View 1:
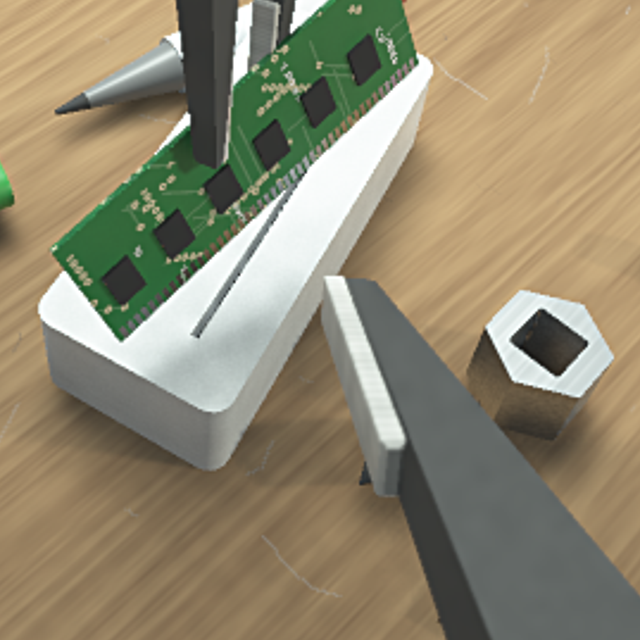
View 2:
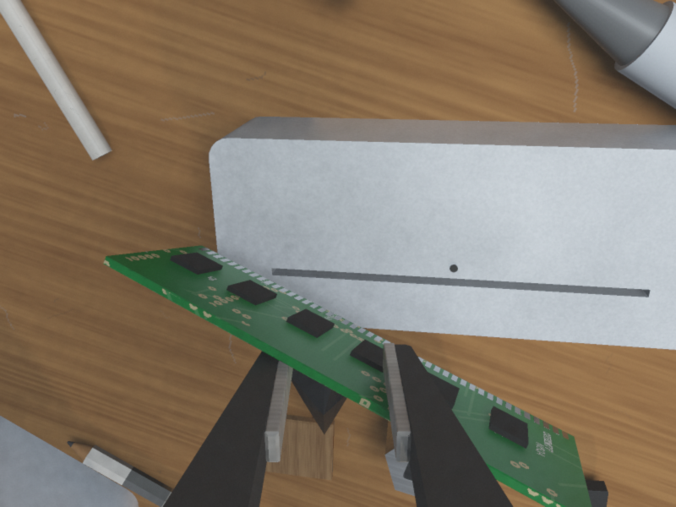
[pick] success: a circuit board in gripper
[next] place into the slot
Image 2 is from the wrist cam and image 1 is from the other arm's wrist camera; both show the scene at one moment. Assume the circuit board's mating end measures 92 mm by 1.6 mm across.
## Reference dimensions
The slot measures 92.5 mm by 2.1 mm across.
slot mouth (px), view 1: [288, 193]
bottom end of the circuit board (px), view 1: [274, 197]
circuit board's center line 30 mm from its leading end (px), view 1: [232, 109]
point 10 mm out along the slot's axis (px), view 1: [291, 168]
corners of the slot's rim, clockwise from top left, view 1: [359, 79], [366, 81], [202, 332], [194, 328]
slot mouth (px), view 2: [452, 282]
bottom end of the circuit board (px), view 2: [370, 335]
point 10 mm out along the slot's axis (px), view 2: [454, 300]
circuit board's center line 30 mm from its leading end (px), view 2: [329, 371]
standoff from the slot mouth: 22 mm
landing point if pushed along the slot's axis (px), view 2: [378, 291]
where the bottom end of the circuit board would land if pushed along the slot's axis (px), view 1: [267, 253]

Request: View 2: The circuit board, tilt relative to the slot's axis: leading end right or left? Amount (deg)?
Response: right, 9°

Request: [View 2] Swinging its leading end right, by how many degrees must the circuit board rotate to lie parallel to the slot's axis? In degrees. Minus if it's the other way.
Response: -9

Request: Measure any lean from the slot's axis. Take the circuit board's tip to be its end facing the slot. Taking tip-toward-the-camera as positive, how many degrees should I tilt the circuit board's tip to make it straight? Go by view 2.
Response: 18 degrees

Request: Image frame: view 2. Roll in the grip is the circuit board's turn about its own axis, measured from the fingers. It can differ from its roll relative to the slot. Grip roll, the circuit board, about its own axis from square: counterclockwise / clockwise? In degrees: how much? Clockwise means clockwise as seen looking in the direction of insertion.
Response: clockwise, 24°

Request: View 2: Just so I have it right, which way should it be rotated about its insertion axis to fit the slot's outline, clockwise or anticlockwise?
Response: Anticlockwise

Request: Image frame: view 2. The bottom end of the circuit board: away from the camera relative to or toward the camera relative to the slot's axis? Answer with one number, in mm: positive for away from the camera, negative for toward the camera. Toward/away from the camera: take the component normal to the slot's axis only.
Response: 4
